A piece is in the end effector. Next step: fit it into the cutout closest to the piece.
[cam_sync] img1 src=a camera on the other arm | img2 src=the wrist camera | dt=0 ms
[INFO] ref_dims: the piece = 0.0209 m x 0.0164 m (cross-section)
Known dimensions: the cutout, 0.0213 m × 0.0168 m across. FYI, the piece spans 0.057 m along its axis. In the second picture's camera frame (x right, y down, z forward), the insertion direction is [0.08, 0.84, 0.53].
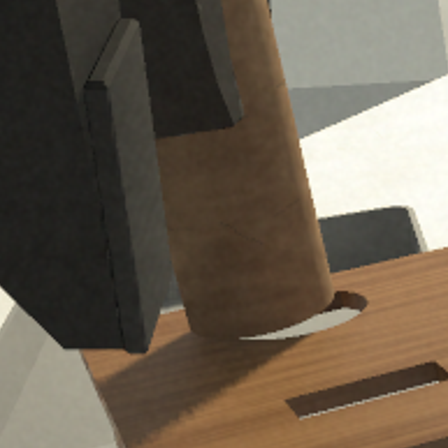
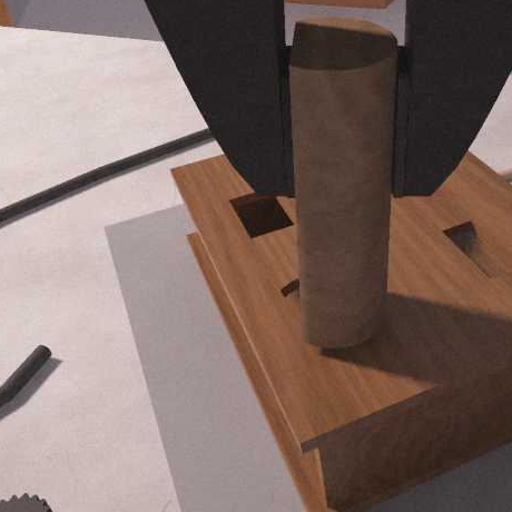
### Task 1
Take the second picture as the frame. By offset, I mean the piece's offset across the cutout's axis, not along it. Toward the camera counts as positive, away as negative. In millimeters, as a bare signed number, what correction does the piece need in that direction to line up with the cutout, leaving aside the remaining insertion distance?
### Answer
-4

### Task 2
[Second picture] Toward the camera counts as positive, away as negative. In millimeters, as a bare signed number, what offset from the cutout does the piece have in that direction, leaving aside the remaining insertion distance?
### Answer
4

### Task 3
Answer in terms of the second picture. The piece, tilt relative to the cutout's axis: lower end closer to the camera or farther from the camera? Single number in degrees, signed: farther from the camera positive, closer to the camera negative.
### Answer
2

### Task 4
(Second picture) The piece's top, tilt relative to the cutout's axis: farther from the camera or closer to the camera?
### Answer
closer

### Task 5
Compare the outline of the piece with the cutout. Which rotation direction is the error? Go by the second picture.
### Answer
Clockwise

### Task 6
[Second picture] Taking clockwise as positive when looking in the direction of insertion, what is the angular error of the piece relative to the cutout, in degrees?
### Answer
24°
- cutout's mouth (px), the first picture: [294, 314]
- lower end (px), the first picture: [262, 308]
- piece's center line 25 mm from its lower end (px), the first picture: [219, 140]
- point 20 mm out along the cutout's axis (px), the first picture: [268, 179]
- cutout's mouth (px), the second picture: [322, 305]
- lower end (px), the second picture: [333, 308]
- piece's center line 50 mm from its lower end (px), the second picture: [331, 81]
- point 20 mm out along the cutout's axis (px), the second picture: [312, 226]
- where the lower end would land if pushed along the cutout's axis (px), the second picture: [334, 317]
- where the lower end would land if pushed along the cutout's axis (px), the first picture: [265, 323]
